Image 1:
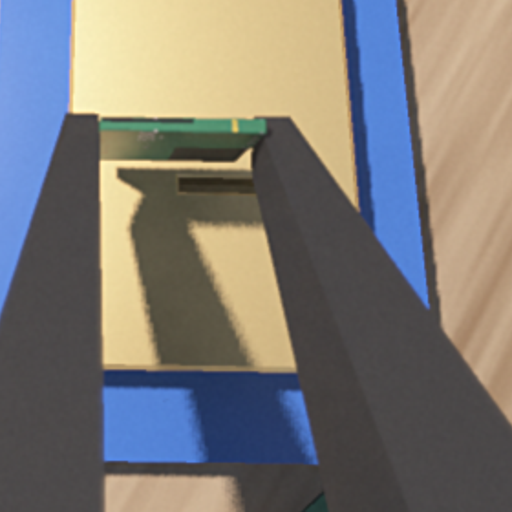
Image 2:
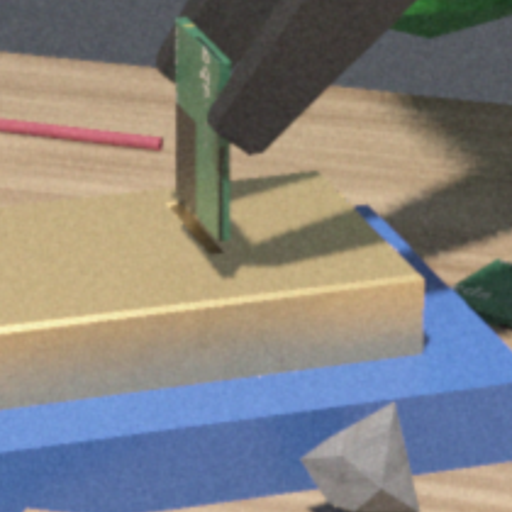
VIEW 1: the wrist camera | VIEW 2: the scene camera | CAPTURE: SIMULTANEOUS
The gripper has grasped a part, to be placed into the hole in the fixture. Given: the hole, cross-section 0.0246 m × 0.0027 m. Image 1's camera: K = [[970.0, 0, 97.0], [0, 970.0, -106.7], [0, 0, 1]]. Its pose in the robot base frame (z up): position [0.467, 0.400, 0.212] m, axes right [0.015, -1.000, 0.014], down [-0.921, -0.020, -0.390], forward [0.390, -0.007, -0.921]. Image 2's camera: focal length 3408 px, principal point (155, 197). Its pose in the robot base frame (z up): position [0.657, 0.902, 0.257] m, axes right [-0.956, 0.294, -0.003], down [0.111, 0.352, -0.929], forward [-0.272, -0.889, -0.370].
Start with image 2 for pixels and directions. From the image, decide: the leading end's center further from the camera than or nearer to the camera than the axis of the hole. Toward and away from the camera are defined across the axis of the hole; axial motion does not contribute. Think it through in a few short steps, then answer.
Leading end at (202, 216), hole at (196, 227)
Gap along the axis ≈ 8.4 mm
Pushed straight in, it lands at (202, 261)
Its miss has a component of 34.4 px nearer to the camera
Scale that way ≈ 2.19 px/mm
Offset = 34.4 / 2.19 = 15.7 mm
So: nearer
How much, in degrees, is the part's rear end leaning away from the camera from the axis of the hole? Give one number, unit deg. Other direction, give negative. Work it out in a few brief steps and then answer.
If it were straight, the part would be seen about 68° from end-on
It's seen about 68° from end-on
Its rear end leans 68 - 68 = 0°
So: 0
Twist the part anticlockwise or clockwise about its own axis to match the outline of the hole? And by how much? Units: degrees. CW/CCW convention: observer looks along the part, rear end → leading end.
0 degrees
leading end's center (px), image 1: (165, 155)
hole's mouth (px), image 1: (246, 185)
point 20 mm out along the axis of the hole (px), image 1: (265, 171)
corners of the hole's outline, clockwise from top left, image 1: (178, 176), (313, 179), (314, 194), (178, 192)
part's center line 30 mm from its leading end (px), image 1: (182, 126)
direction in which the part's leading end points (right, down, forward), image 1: [-0.01, 0.39, 0.92]
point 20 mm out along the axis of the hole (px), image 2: (196, 120)
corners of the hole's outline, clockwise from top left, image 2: (168, 203), (182, 201), (225, 251), (210, 253)
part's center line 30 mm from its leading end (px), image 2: (202, 50)
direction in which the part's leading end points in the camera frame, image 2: [0.00, 0.93, 0.37]
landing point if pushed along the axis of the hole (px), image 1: (162, 162)
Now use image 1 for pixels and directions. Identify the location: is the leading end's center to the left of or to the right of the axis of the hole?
left
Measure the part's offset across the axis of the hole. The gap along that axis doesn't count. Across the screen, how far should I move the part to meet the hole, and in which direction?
15.2 mm to the right
